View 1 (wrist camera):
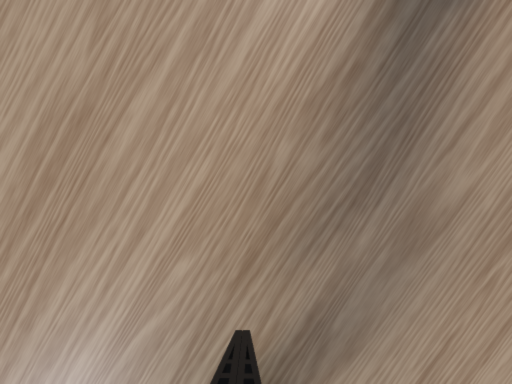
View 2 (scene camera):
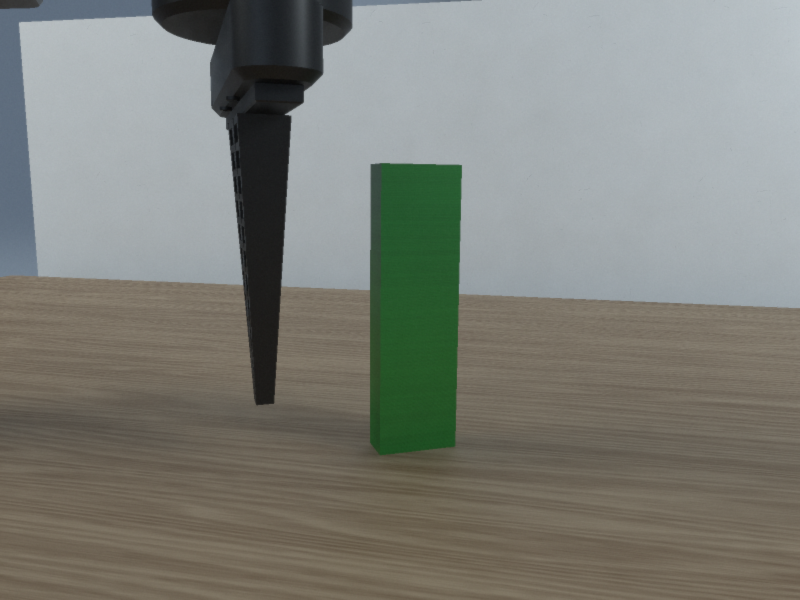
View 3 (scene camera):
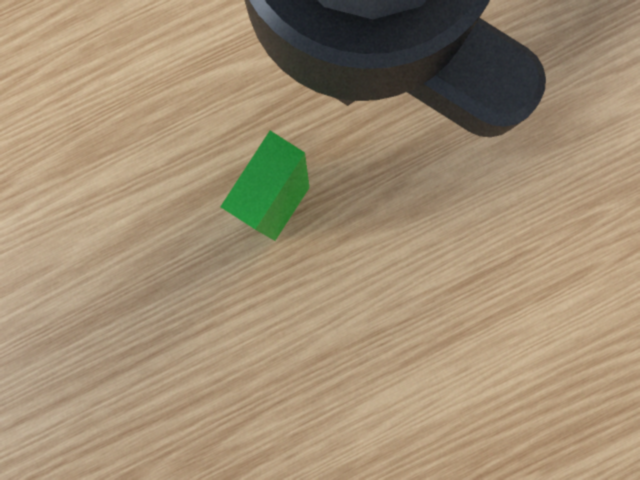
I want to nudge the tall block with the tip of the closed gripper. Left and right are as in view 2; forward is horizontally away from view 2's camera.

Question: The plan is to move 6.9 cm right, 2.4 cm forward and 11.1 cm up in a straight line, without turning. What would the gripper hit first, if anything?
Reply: The tall block
